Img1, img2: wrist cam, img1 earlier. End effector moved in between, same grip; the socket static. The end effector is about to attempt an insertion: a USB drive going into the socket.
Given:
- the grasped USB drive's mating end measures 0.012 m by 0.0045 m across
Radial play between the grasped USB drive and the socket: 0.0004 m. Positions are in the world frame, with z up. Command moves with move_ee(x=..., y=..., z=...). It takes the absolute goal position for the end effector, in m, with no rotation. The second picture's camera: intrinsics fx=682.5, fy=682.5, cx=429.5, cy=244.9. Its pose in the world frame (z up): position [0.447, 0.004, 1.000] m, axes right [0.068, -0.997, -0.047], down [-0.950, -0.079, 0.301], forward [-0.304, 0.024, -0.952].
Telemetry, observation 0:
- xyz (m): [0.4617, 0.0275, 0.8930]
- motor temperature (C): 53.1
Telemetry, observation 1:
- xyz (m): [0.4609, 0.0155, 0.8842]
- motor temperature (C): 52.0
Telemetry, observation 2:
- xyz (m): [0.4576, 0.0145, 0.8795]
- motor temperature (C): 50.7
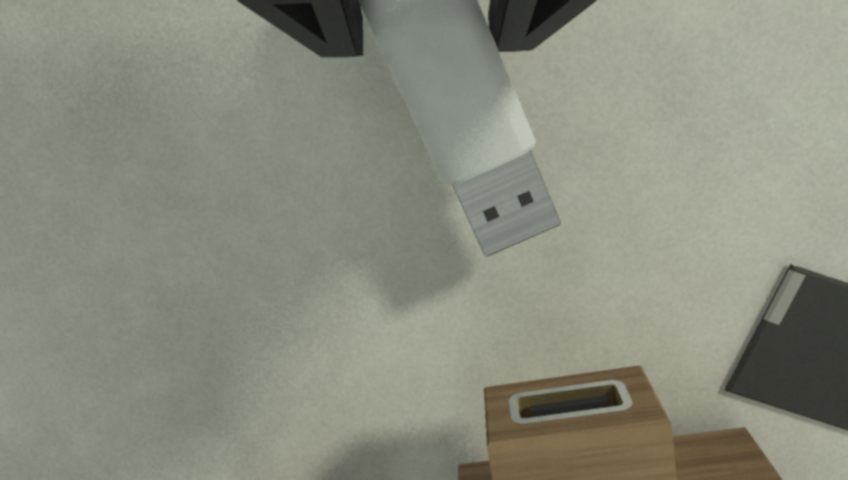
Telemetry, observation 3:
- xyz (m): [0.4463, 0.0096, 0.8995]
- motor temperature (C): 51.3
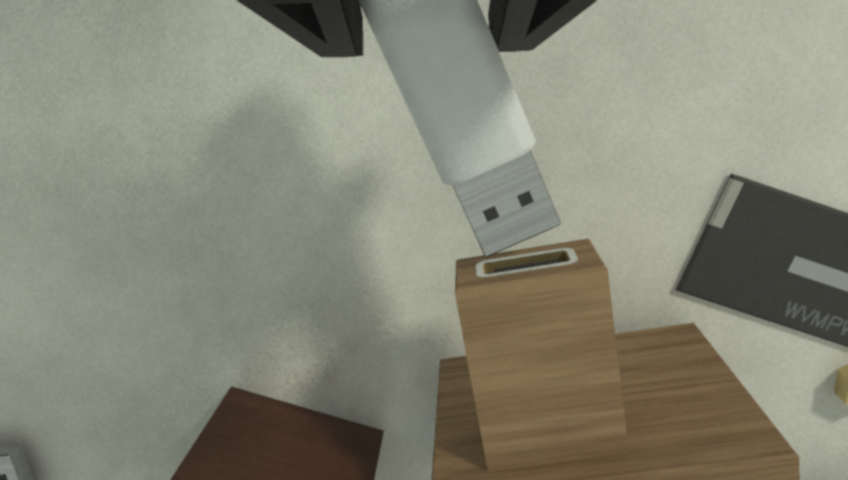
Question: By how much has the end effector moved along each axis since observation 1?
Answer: [-0.0146, -0.0059, 0.0153]
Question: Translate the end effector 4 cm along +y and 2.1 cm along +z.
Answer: move_ee(x=0.4463, y=0.0496, z=0.9205)
